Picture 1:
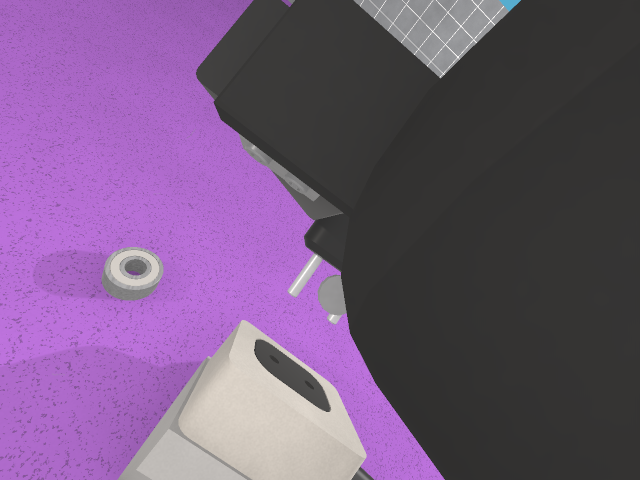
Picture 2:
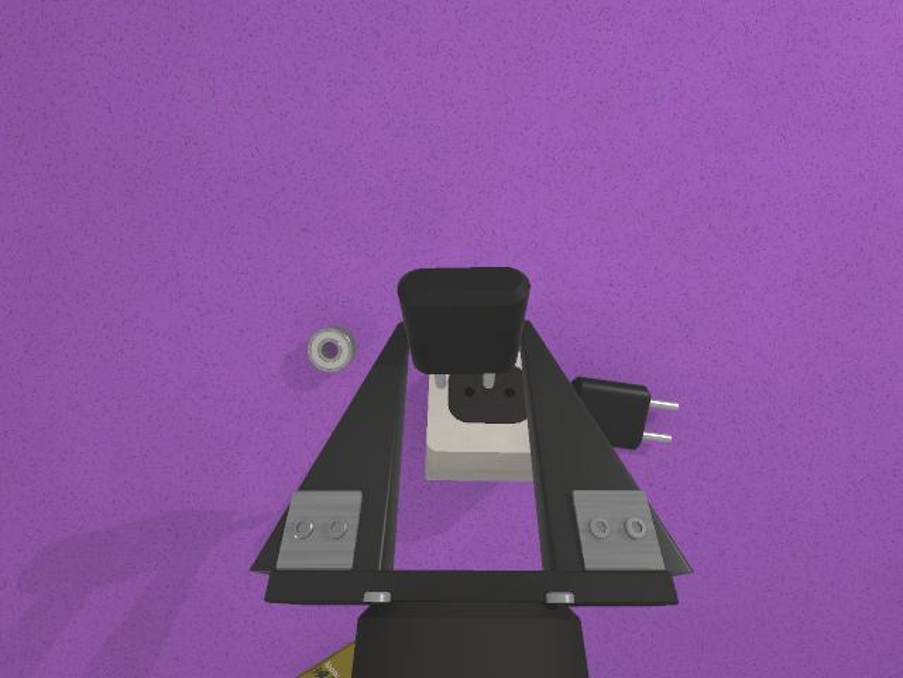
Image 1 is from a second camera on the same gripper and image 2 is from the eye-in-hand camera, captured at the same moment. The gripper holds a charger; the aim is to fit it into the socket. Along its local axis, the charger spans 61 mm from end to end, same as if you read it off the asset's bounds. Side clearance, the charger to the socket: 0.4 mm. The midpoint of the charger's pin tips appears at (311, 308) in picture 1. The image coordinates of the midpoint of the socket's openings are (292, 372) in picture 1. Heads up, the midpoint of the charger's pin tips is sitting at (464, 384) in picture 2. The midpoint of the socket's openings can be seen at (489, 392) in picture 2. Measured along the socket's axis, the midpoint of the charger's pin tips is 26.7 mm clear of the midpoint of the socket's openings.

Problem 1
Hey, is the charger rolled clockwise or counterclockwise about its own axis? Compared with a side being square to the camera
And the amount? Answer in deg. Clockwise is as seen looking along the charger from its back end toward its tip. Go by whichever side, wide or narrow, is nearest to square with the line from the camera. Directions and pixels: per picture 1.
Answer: 14° counterclockwise
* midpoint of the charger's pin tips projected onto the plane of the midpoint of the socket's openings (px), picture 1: (267, 365)

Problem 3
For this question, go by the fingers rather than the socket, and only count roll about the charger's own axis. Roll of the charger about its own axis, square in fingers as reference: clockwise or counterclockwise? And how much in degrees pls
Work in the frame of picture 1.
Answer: 0°
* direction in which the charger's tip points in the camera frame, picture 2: [0.03, 0.57, 0.82]
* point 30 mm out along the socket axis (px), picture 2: (496, 357)
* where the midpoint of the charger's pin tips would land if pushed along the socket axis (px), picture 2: (461, 413)
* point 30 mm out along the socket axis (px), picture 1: (335, 314)
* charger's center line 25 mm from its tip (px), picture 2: (464, 350)

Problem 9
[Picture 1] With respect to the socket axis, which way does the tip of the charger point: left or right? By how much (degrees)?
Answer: 3° right

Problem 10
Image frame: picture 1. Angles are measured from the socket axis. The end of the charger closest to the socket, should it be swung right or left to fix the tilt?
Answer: It should be swung left.

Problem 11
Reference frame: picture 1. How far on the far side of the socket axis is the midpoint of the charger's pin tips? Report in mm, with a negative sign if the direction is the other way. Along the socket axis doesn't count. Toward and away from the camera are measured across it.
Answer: -14.4

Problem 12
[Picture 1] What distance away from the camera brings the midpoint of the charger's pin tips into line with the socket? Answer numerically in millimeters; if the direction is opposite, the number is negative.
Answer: 14.4
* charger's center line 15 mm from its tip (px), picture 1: (333, 276)

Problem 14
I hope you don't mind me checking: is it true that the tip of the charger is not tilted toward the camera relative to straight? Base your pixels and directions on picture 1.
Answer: Yes
